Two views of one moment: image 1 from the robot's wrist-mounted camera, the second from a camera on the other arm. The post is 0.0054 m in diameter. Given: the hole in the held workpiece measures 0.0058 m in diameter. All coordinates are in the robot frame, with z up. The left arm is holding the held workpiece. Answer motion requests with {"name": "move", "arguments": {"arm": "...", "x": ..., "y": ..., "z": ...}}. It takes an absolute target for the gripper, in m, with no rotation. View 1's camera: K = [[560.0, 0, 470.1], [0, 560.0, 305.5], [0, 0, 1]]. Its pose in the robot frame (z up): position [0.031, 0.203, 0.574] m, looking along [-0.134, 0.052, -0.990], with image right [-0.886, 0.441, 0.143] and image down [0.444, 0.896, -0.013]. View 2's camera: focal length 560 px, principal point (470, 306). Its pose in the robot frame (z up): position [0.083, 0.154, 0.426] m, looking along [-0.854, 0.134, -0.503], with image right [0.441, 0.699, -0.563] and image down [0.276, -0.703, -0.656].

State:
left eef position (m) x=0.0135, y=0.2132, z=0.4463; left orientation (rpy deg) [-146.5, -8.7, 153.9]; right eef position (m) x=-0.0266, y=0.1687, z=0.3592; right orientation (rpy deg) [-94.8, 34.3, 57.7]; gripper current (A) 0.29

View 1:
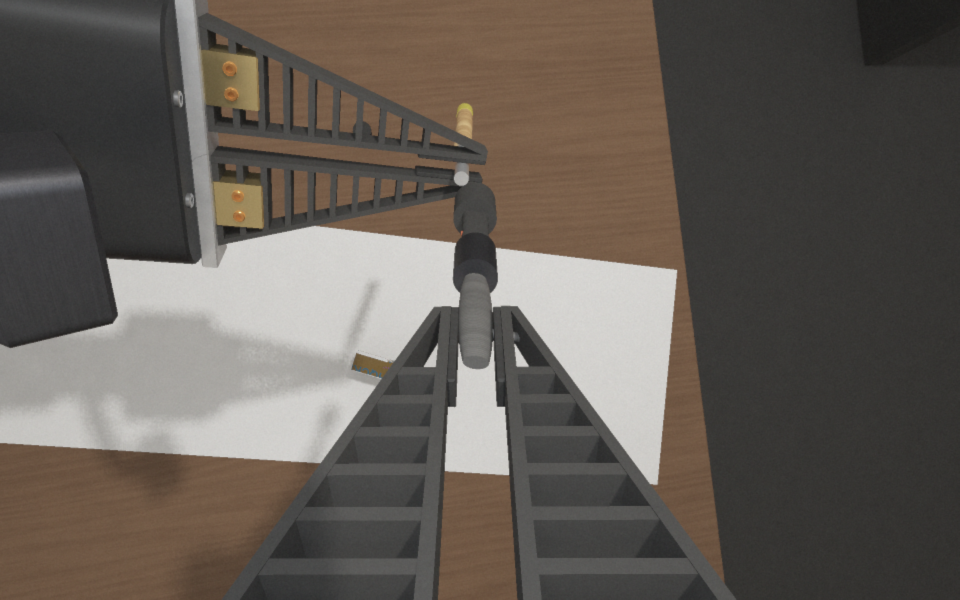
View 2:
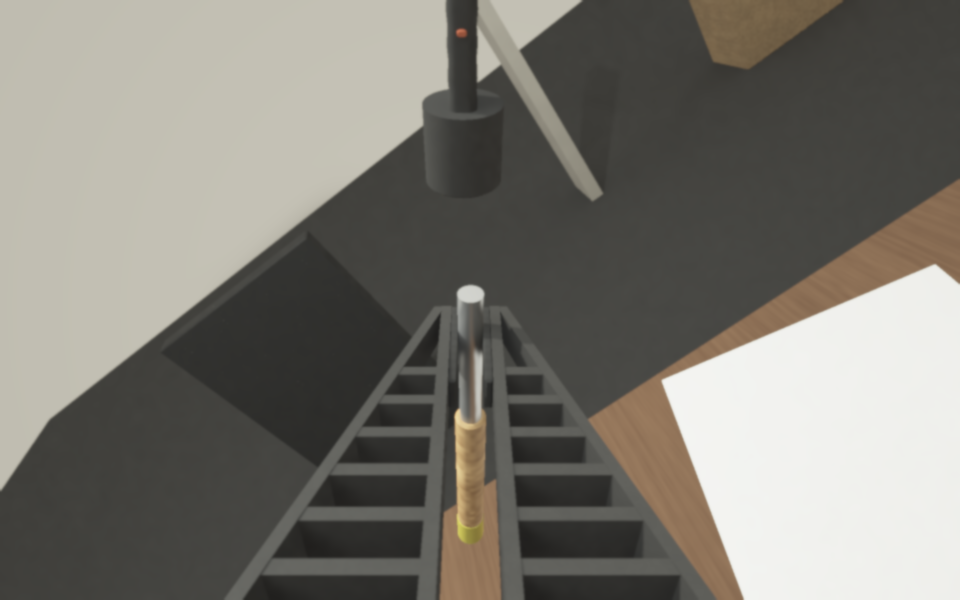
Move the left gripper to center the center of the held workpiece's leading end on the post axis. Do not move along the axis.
{"name": "move", "arguments": {"arm": "left", "x": 0.0180, "y": 0.2114, "z": 0.4453}}
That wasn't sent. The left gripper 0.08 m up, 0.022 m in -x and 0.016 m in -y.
{"name": "move", "arguments": {"arm": "left", "x": -0.0085, "y": 0.1972, "z": 0.5263}}
